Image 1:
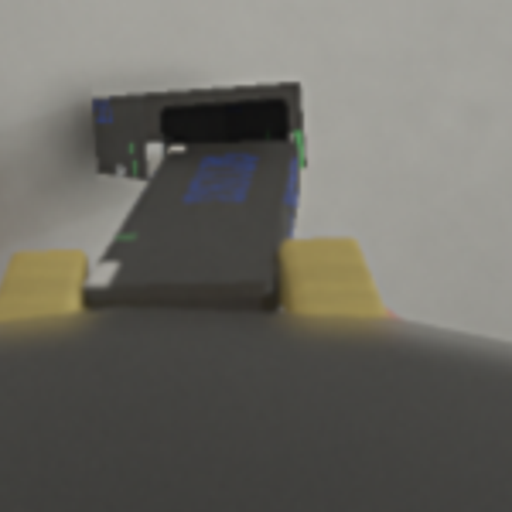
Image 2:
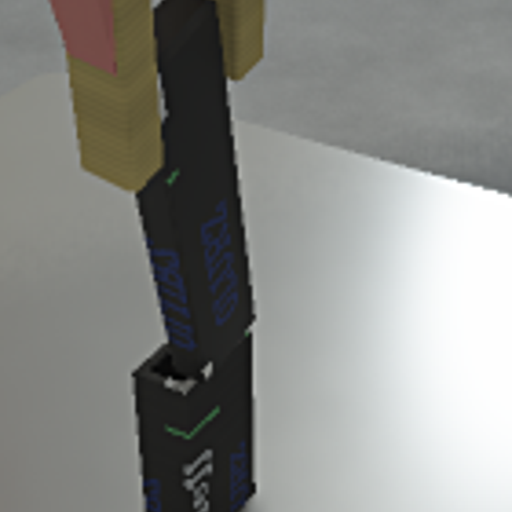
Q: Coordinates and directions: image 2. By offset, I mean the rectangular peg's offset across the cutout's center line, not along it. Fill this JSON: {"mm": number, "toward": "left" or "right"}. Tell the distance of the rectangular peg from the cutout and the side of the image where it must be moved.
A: {"mm": 4.3, "toward": "left"}
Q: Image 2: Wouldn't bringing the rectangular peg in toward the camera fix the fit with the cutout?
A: No
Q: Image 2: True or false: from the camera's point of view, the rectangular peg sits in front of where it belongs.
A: True
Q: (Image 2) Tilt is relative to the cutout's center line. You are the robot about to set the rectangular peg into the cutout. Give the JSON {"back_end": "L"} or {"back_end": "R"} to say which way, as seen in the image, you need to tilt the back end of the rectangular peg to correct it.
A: {"back_end": "R"}
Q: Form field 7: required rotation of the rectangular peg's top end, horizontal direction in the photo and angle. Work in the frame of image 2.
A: Right, 4°
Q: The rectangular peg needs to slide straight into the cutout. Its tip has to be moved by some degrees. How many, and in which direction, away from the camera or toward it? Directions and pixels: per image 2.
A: 20 degrees, toward the camera.
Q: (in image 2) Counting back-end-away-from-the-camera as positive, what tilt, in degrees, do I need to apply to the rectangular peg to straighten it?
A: 20 degrees
